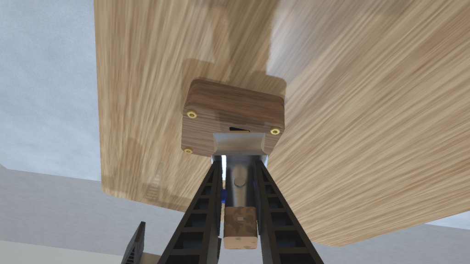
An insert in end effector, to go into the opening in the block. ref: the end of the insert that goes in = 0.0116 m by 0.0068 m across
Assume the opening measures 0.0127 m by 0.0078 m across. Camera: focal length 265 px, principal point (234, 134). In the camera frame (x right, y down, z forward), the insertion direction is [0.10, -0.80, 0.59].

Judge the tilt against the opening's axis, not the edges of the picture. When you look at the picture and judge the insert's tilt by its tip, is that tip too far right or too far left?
The tip is too far left.

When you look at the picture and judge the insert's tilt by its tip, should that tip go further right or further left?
The tip should go further right.

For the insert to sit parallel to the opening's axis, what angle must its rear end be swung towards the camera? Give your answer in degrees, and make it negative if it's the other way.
-9

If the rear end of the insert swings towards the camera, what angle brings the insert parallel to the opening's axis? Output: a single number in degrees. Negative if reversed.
-9

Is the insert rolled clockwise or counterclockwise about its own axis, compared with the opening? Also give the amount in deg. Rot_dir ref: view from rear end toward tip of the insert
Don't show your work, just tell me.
Counterclockwise, 12 degrees

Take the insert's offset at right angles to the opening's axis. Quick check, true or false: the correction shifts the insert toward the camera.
False

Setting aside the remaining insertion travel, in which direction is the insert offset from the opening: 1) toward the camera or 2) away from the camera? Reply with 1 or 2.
1
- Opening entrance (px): (238, 132)
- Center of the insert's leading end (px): (239, 134)
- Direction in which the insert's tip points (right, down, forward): [0.00, -0.71, 0.71]
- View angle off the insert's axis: 45 degrees

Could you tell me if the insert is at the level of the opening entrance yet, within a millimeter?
No
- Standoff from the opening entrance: 6 mm
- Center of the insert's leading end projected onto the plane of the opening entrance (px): (240, 126)
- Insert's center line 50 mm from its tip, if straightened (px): (229, 223)
